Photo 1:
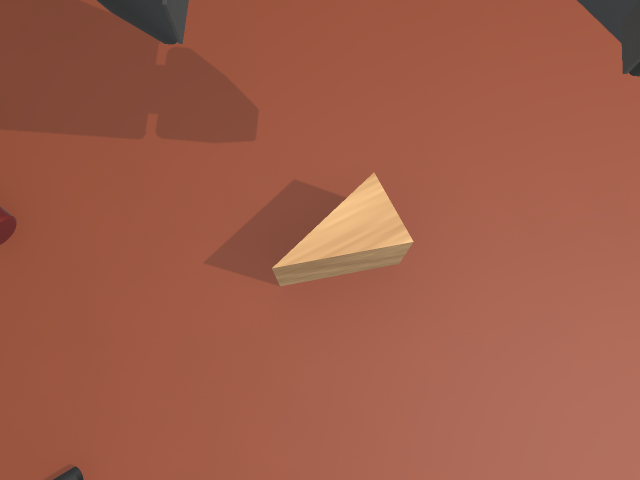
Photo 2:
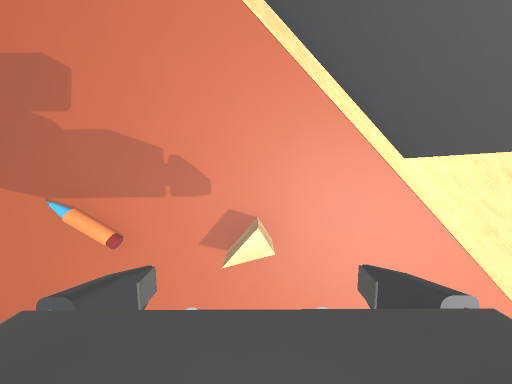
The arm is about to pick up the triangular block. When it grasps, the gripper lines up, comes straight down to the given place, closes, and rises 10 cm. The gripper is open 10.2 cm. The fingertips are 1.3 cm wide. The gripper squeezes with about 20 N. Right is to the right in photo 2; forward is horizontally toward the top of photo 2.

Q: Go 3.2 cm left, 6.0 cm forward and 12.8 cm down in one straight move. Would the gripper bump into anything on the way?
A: No
